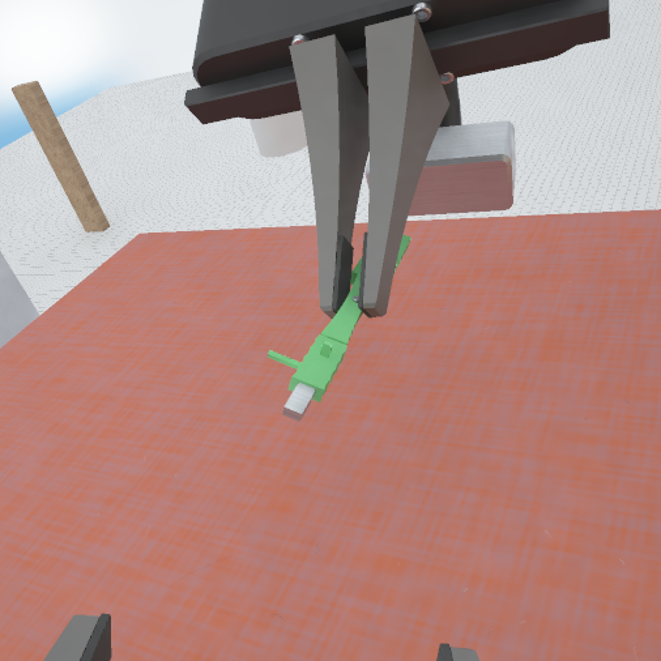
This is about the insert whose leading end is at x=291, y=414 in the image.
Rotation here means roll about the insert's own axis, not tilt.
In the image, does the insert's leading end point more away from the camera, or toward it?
toward

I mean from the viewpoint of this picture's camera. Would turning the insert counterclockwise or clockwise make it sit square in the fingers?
counterclockwise

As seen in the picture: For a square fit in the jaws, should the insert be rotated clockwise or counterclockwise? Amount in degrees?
counterclockwise, 29°

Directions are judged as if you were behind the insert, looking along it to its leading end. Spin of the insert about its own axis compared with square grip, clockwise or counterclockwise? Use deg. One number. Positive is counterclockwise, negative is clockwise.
29
